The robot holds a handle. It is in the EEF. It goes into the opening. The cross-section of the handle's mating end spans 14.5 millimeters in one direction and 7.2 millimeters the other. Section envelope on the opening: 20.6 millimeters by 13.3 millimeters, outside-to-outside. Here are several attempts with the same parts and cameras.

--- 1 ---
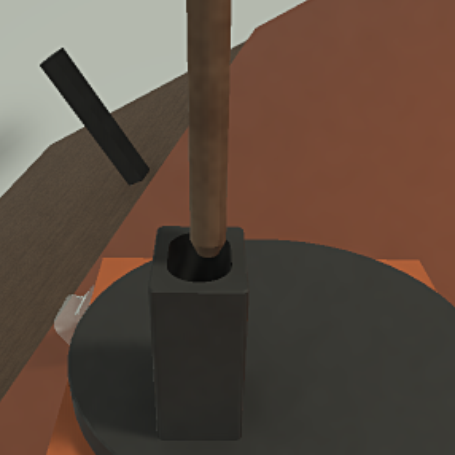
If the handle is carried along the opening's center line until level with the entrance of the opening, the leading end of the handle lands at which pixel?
[208, 252]

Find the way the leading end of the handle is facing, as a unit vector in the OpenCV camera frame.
[-0.02, 0.82, 0.57]

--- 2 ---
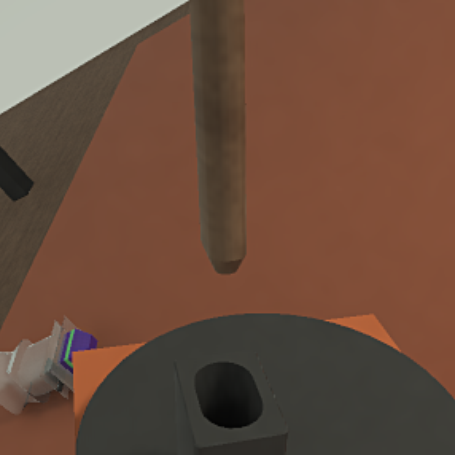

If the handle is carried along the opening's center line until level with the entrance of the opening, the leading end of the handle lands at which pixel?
[221, 373]

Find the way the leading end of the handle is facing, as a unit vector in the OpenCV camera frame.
[0.03, 0.88, 0.47]

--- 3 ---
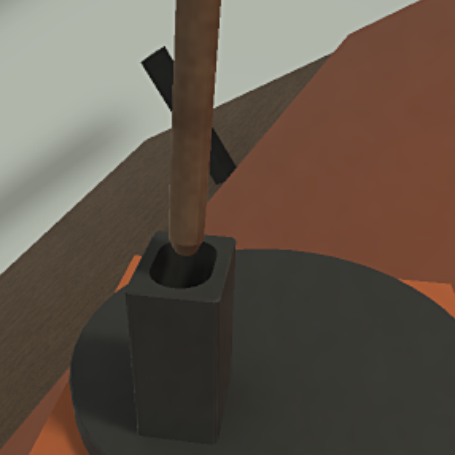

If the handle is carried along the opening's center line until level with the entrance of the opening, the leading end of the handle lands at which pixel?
[186, 265]

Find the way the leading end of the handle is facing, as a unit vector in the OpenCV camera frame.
[-0.08, 0.81, 0.57]

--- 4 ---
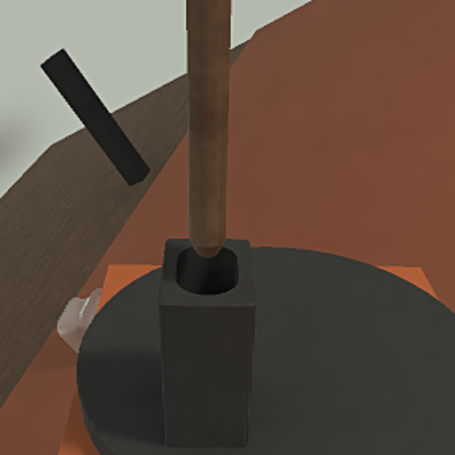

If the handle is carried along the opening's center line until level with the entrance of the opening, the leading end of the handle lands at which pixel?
[207, 268]

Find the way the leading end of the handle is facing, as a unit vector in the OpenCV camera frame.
[-0.02, 0.82, 0.57]

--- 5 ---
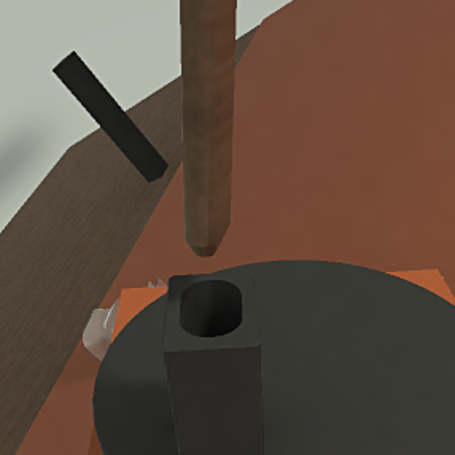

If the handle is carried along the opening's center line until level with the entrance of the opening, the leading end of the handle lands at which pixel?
[211, 291]

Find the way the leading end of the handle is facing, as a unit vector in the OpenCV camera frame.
[-0.02, 0.82, 0.57]

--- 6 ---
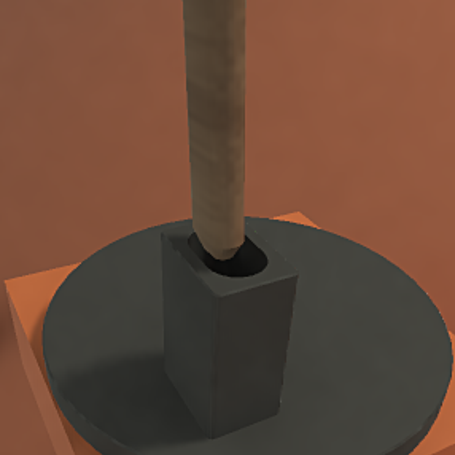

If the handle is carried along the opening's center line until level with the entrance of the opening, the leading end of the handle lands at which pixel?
[217, 252]

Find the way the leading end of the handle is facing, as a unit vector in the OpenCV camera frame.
[0.01, 0.83, 0.56]

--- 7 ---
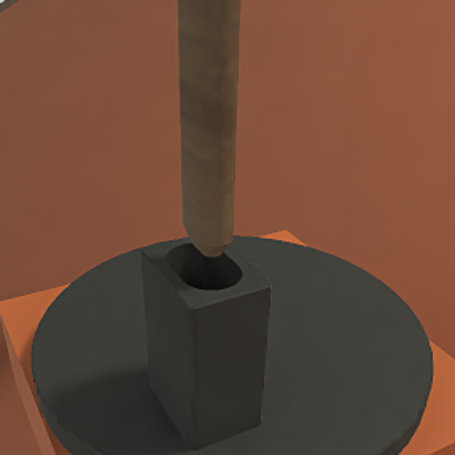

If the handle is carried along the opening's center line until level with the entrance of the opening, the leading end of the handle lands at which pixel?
[207, 269]

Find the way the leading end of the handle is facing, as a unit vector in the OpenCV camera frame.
[-0.02, 0.82, 0.57]

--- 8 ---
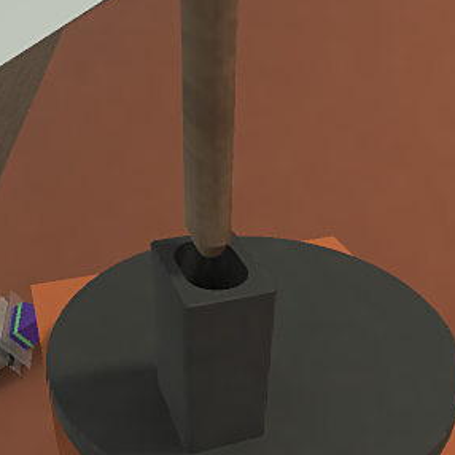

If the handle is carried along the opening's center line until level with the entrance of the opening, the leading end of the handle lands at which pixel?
[207, 257]

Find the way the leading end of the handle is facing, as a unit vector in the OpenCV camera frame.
[-0.02, 0.82, 0.57]
